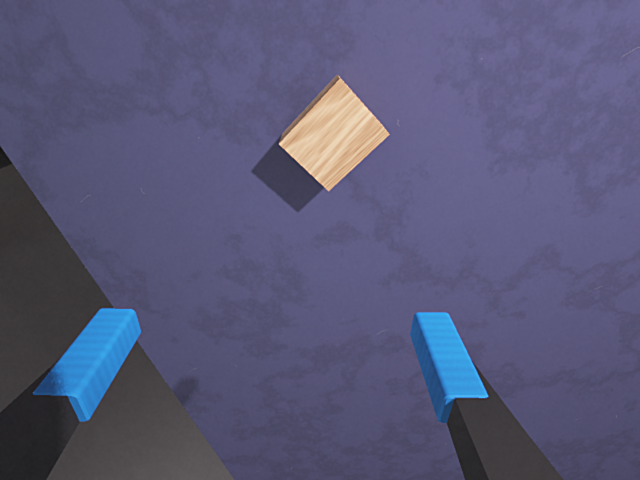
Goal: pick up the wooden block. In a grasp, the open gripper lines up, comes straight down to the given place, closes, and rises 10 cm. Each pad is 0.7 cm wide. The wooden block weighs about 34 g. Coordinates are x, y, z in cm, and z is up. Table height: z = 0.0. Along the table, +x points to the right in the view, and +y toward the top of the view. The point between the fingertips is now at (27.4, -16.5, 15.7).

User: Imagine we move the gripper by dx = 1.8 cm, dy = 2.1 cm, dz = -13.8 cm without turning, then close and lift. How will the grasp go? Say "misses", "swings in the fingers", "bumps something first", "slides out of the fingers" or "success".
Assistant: success

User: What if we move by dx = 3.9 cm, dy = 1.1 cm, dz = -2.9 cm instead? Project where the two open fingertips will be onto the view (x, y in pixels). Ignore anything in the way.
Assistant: (278, 239) and (506, 243)

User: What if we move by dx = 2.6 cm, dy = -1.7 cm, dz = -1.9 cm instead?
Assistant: (245, 319) and (463, 321)

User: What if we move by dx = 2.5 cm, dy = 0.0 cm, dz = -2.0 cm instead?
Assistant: (237, 280) and (469, 283)
